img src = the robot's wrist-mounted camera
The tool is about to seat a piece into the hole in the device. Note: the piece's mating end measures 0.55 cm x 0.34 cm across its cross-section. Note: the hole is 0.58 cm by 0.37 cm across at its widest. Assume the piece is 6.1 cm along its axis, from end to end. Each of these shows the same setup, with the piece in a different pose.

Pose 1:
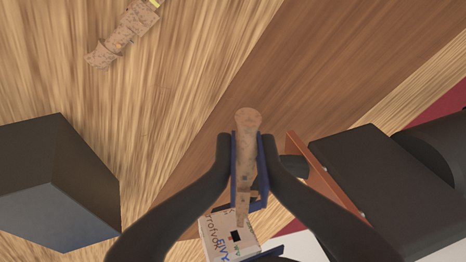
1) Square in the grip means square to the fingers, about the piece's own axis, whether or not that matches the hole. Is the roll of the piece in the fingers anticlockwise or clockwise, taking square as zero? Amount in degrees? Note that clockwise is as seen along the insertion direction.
0.0°
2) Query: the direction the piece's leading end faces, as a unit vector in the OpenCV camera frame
[-0.03, 0.84, 0.54]

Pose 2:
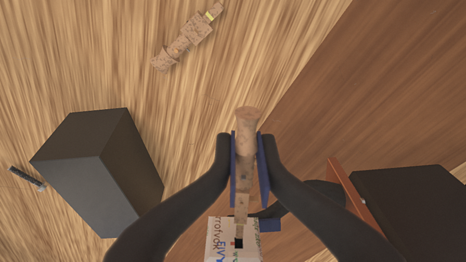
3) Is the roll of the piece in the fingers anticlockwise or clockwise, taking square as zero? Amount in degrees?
4.3° clockwise
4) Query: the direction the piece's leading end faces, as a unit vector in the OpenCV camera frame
[-0.04, 0.91, 0.40]

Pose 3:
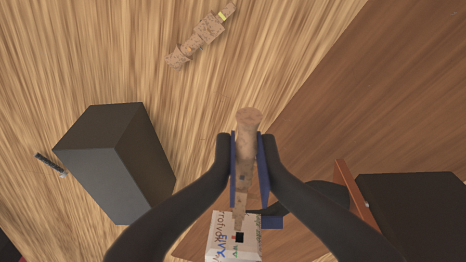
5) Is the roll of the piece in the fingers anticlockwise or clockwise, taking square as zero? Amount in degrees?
8.7° clockwise
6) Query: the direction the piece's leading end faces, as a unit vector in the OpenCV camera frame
[-0.05, 0.87, 0.50]

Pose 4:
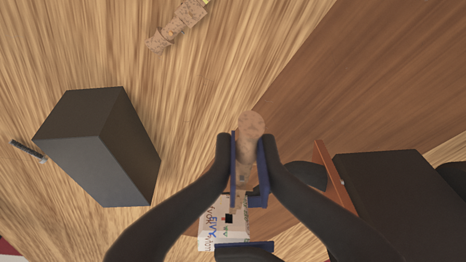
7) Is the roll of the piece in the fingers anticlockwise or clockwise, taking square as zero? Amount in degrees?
0.4° clockwise
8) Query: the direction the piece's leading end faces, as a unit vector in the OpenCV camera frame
[-0.11, 0.73, 0.67]

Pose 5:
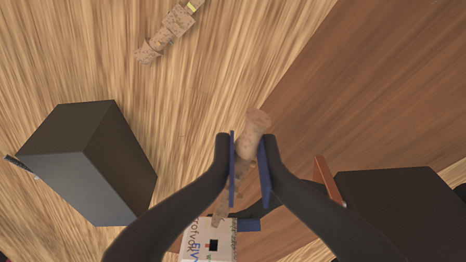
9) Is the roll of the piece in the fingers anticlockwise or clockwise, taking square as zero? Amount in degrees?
2.8° clockwise
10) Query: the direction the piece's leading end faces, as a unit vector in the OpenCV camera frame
[-0.30, 0.82, 0.48]

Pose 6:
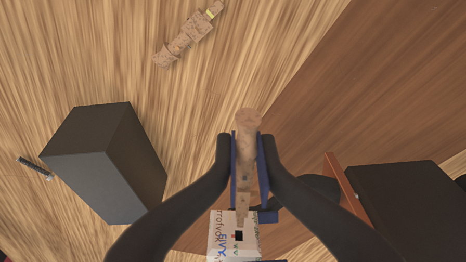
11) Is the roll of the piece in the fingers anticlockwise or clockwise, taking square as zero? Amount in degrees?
0.0°
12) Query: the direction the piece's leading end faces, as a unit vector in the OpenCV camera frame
[-0.03, 0.84, 0.54]

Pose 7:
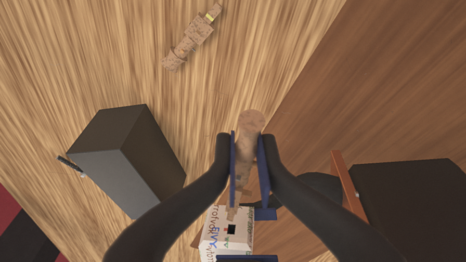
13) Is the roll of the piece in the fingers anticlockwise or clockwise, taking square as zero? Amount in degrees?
12.9° clockwise
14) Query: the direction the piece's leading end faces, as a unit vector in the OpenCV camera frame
[-0.13, 0.79, 0.60]
